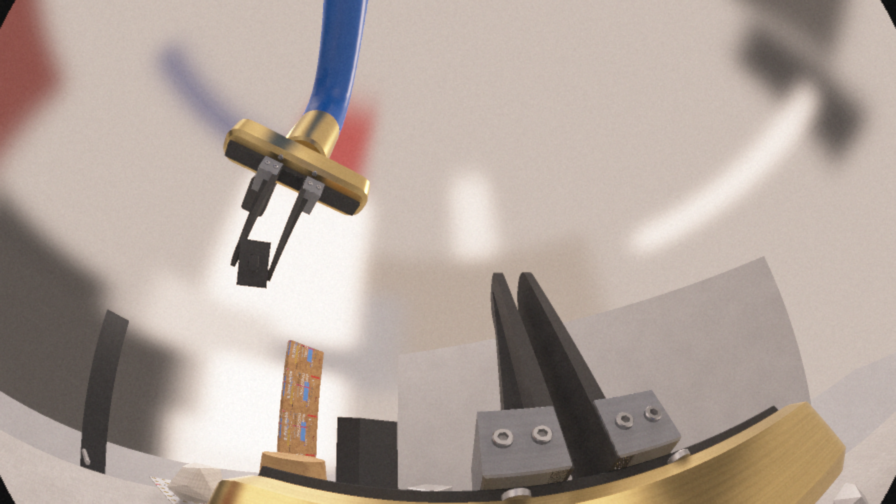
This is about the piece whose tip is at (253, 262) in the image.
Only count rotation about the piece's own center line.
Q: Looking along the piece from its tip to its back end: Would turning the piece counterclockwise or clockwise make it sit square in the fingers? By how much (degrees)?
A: Clockwise, 15 degrees
